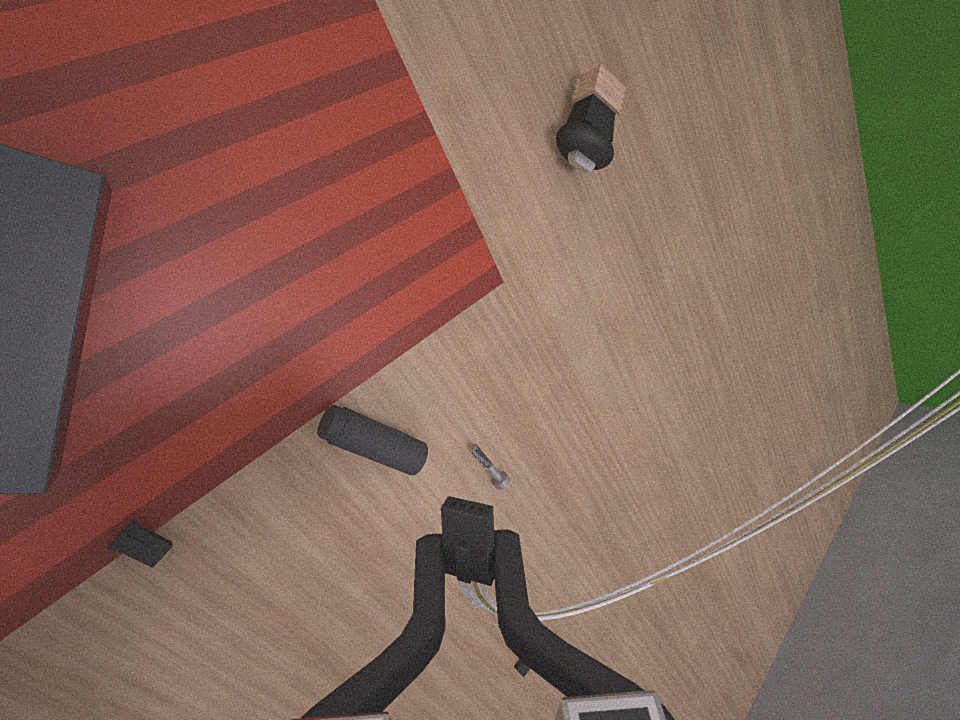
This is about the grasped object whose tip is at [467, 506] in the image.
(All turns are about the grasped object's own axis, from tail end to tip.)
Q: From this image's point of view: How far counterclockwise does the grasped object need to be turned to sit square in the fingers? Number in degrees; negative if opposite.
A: 23
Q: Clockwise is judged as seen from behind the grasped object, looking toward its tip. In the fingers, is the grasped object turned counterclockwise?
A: Yes
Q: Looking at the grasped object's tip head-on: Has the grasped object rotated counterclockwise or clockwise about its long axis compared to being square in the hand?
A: Clockwise
